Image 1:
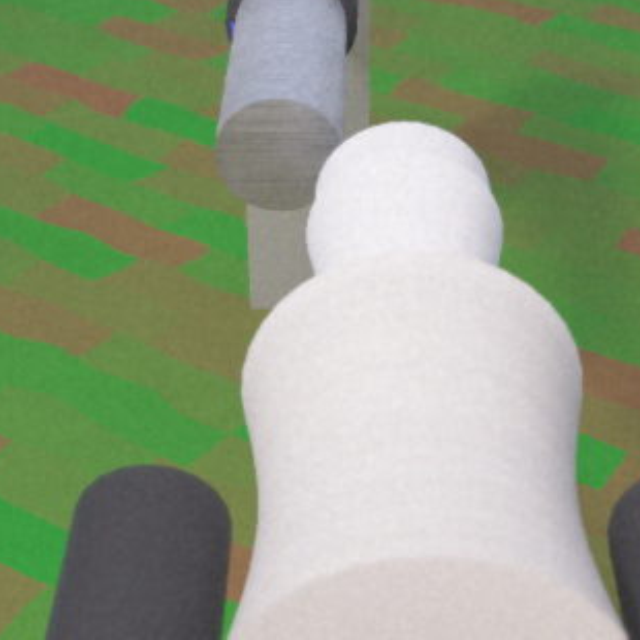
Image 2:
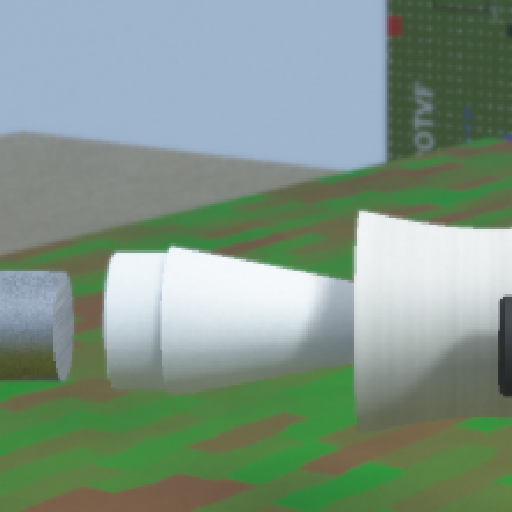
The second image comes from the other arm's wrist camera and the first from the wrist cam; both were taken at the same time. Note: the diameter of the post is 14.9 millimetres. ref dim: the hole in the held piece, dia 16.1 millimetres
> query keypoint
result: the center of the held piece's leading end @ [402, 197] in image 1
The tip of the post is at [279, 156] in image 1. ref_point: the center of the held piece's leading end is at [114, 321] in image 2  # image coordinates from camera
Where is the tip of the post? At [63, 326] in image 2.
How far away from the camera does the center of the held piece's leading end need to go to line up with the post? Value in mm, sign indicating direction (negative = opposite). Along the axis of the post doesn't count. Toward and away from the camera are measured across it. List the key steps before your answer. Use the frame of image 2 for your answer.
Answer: Image 2: leading end at [114, 321], post at [63, 326]
Image 1: leading end at [402, 197], post at [279, 156]
Let g be the gap along the axis, d the offset away from image 2's camera, and s the offset downward in image 2
s ≈ -0.8 mm
In image 2 it looks 7.2 mm out along the axis: 0.98 g + 0.19 d = 7.2
In image 1 it looks 14.3 mm across the axis (right is positive): 0.99 d - 0.14 s = 14.3
Solving: g = 4.6 mm, d = 14.3 mm
Answer: -14.3
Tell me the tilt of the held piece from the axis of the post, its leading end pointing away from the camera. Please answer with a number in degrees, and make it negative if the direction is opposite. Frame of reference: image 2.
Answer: 0
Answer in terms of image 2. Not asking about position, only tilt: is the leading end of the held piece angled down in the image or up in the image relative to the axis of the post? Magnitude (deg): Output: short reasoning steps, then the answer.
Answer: Leading end at [114, 321]
50 mm back along its center line: [466, 323]
If it were straight, that would be at [466, 323]
The difference has a component of 0.3 px up in the image
At about 7.04 px/mm, that's 0.3 / 7.04 = 0.0 mm
Its rear end leans asin(0.0 / 50) = 0° that way
Answer: 0°
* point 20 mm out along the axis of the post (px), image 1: [270, 253]
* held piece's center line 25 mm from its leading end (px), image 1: [409, 330]
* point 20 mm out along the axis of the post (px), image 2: [211, 327]
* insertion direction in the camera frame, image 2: [-1.00, -0.01, 0.01]
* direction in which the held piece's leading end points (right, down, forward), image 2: [-1.00, -0.01, 0.01]
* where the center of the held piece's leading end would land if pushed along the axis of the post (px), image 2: [82, 321]
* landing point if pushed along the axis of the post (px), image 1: [401, 176]
